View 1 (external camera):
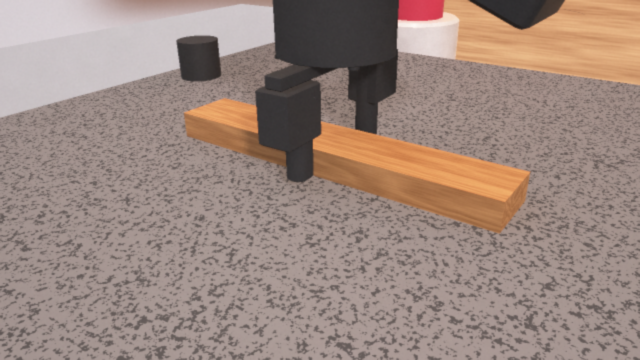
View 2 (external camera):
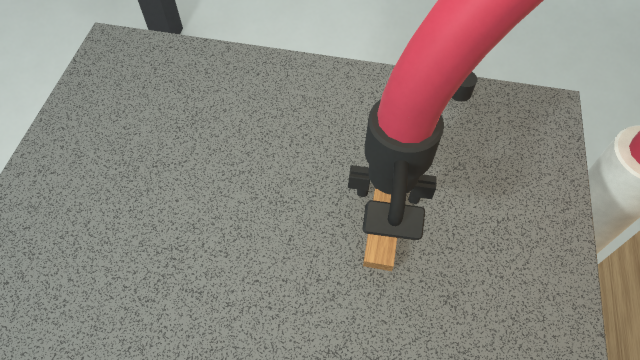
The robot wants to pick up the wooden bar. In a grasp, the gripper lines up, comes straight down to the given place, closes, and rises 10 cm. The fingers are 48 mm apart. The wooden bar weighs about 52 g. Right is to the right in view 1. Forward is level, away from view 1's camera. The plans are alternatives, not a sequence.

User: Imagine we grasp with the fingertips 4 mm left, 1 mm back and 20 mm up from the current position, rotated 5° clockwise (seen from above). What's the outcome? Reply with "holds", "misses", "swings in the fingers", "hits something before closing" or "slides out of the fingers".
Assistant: misses

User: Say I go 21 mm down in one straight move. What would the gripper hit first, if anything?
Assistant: The table

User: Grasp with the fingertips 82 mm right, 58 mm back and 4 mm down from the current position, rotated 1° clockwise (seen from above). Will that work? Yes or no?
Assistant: No

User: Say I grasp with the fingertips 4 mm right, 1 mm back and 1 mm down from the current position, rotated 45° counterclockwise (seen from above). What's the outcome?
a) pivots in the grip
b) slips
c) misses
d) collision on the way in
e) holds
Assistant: d

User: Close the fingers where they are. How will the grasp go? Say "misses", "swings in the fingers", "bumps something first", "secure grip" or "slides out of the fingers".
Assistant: secure grip

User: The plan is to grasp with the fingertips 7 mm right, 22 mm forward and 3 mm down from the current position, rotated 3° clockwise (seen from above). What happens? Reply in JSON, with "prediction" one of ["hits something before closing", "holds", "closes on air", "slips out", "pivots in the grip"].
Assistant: {"prediction": "hits something before closing"}
